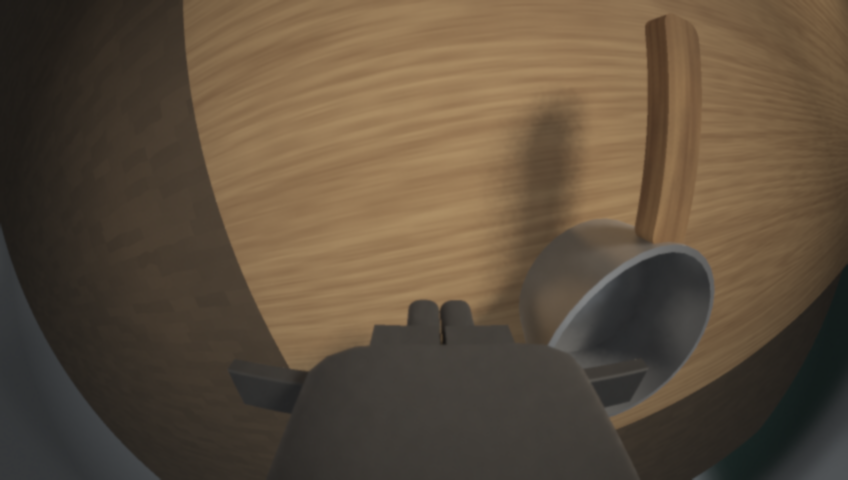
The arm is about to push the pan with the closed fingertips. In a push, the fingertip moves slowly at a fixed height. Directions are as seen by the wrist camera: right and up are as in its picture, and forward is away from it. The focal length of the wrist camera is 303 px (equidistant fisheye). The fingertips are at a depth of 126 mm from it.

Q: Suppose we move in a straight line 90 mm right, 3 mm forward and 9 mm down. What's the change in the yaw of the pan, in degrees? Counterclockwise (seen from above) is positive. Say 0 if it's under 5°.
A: 0
